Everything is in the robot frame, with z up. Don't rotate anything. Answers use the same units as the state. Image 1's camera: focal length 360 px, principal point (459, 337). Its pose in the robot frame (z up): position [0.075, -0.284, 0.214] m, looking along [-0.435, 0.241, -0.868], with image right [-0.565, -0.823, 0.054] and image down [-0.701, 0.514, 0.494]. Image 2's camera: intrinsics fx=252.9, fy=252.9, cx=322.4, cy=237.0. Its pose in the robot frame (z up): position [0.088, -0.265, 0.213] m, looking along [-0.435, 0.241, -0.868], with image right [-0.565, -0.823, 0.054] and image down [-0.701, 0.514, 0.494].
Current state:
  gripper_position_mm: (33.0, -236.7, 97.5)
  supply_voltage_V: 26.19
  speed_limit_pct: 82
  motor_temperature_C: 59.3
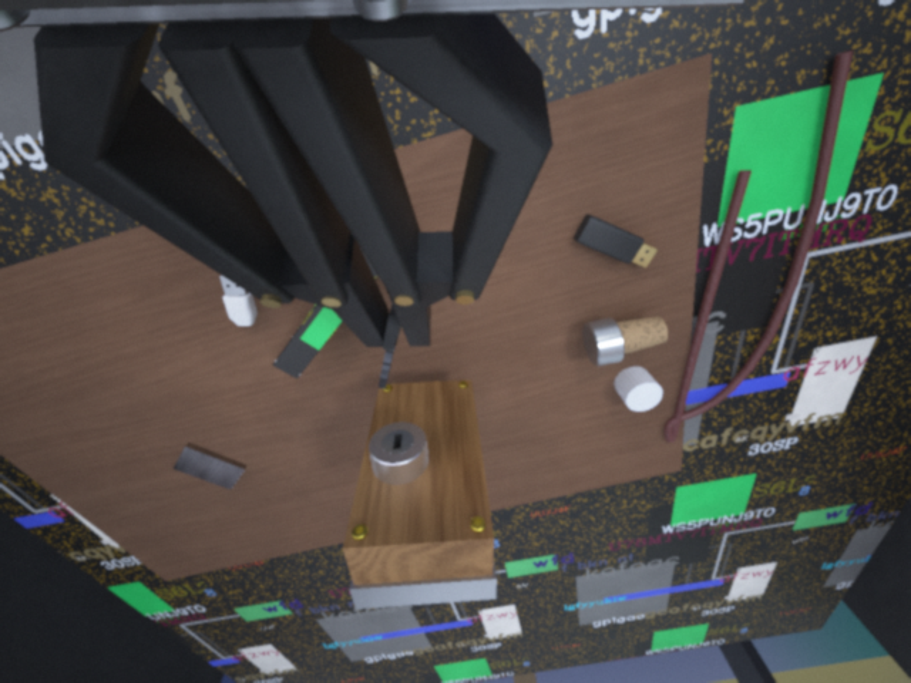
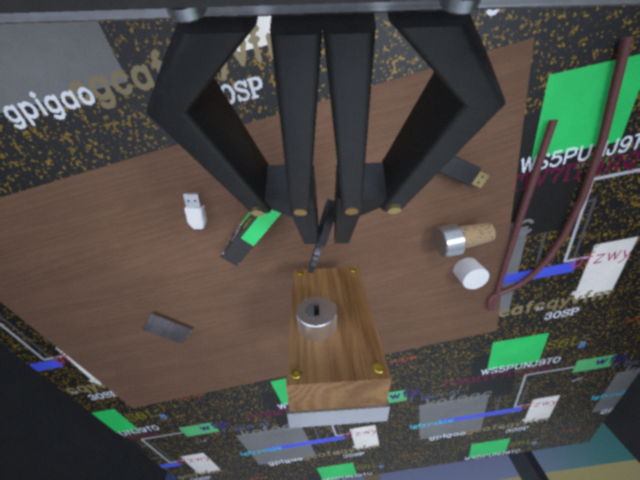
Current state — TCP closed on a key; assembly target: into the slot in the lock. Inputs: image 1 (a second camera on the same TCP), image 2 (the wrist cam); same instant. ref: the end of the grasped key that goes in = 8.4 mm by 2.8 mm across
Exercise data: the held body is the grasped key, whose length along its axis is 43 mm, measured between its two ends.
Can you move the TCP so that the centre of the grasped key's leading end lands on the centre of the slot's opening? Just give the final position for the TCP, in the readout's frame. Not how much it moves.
(4.2, -220.7, 94.9)

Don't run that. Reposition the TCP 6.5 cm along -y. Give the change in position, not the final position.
(0.0, -65.0, 0.0)

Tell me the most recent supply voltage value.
26.19 V
